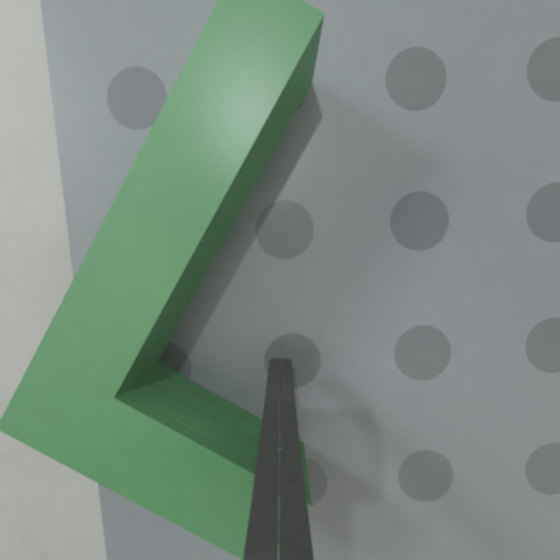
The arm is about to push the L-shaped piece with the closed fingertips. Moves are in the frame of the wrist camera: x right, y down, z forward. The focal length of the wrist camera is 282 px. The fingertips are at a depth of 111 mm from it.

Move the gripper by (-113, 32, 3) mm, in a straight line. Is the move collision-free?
No.
